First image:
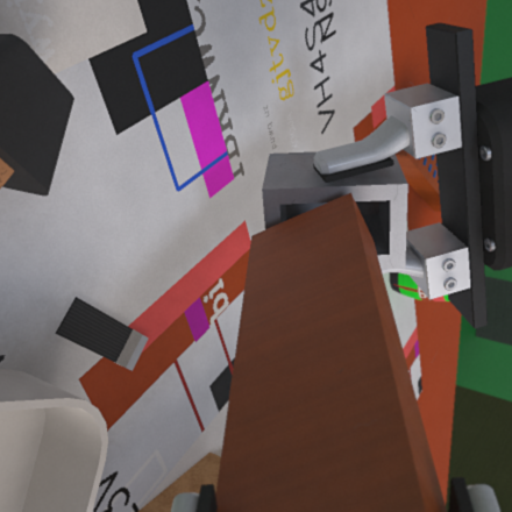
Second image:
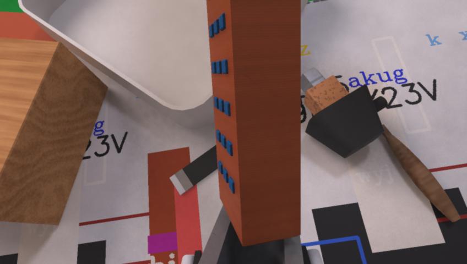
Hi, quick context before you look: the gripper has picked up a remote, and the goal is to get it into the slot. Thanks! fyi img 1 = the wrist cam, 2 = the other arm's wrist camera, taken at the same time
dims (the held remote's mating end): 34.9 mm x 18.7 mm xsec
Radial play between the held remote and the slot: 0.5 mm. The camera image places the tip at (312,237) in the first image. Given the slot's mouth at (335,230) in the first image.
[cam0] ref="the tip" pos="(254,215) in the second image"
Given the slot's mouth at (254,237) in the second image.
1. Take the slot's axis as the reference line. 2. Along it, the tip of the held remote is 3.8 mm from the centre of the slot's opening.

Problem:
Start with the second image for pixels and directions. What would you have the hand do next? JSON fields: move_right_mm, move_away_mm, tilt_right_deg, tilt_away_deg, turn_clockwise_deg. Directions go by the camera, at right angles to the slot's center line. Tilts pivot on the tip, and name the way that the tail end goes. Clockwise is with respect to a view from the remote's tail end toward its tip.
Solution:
{"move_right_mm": -0.2, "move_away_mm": -7.6, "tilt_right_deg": 1, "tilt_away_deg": 1, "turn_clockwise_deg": 23}
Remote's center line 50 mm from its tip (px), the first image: (318,324)
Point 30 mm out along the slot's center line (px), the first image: (339,273)
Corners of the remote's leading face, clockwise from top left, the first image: (255,235), (349,195), (369,238), (278,276)
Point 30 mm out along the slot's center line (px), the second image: (252,151)
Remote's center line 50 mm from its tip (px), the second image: (249,75)
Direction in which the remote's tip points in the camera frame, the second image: [0.05, 0.97, 0.22]
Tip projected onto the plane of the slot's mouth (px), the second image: (254,225)
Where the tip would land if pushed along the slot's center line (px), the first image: (312,232)
